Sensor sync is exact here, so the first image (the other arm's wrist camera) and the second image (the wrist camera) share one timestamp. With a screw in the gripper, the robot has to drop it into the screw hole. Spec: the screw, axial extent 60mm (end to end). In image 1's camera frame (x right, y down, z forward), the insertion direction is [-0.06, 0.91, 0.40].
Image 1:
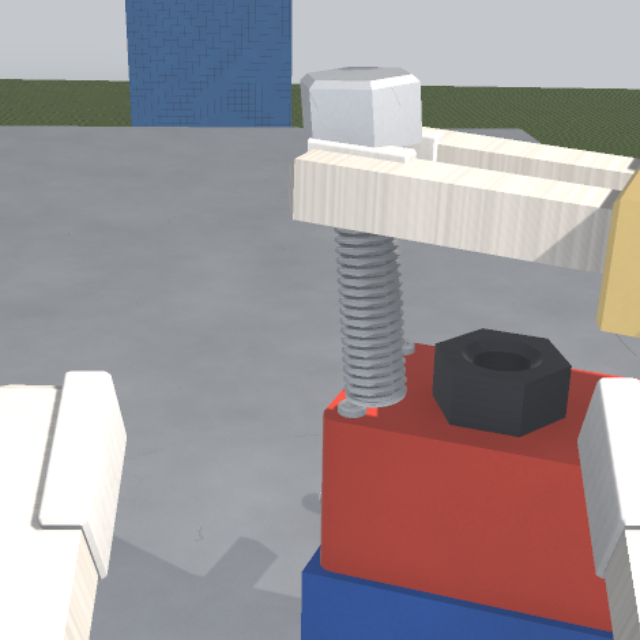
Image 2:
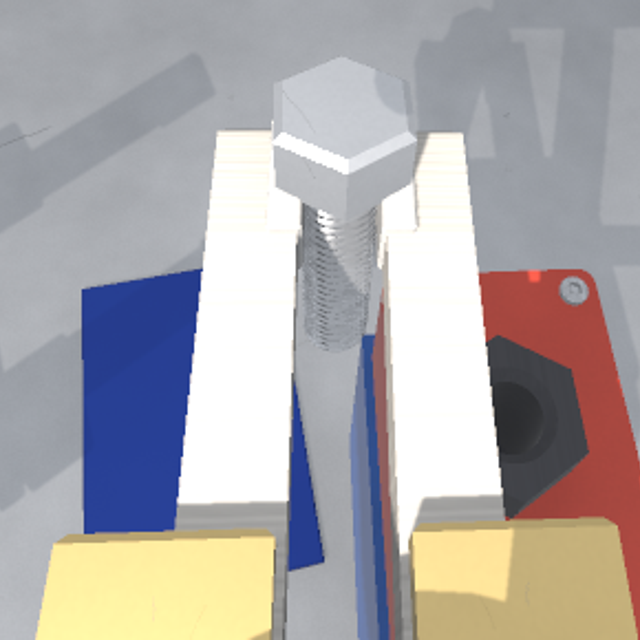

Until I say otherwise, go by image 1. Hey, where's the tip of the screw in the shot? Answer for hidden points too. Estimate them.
x=375, y=395
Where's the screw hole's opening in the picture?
x=502, y=354
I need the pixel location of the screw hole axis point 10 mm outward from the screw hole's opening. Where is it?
x=506, y=310
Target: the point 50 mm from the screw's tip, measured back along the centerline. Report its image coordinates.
x=361, y=130
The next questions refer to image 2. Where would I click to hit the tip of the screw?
x=335, y=323
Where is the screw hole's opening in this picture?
x=510, y=413
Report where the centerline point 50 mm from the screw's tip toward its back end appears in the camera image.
x=342, y=151
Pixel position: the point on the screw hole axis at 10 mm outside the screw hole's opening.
x=522, y=394
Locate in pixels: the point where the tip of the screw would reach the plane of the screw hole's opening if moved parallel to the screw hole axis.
x=335, y=325
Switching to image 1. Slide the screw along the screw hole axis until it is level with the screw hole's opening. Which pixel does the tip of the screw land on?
x=375, y=398
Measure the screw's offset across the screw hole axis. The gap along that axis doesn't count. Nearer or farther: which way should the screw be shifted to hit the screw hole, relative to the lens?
Farther
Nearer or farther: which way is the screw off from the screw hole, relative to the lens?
Nearer
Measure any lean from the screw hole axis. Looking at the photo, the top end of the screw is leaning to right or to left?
left
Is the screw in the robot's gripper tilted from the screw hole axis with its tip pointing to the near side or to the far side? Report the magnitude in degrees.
near side, 1°
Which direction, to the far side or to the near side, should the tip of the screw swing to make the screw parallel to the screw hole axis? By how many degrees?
far side, 1°
